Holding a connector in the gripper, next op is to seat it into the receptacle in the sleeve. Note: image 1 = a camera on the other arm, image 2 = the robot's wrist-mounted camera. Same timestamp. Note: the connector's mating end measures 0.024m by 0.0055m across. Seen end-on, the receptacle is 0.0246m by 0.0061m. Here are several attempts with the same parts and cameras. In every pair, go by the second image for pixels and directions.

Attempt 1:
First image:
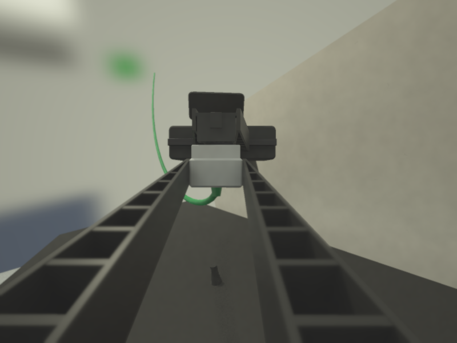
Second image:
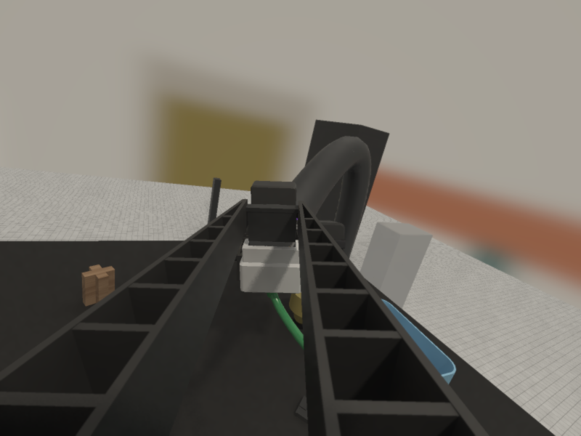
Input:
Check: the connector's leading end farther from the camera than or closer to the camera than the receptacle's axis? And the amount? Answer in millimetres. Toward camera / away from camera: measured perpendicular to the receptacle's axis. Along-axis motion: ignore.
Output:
0.0 mm
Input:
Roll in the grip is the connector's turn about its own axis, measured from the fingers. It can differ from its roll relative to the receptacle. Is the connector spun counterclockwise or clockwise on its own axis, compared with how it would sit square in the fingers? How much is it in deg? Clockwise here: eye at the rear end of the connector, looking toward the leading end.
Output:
0°
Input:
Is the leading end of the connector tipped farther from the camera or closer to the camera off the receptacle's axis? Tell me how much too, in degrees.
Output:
0°
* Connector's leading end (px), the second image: (272, 239)
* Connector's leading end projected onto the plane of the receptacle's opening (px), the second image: (272, 243)

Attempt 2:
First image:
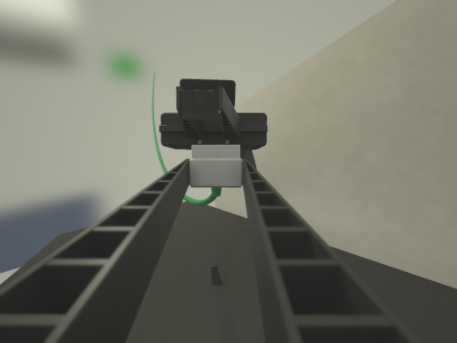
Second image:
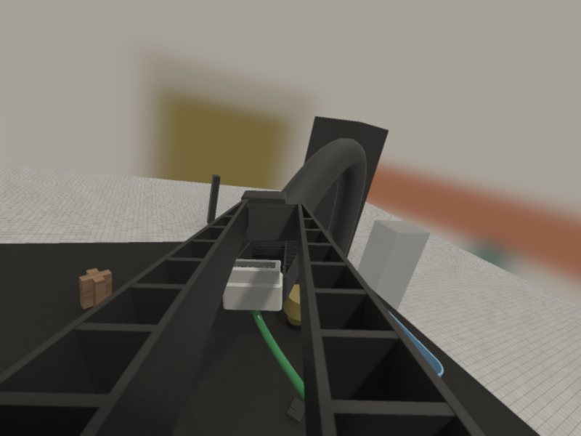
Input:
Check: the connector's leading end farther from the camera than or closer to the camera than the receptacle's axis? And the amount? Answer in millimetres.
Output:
Closer, 8.0 mm
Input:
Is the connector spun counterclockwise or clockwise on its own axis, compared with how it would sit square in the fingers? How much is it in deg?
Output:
Counterclockwise, 9°
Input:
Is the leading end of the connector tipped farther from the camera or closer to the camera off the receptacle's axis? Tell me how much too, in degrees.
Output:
Closer, 21°
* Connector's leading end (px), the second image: (272, 240)
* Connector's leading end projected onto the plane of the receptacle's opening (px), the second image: (272, 272)
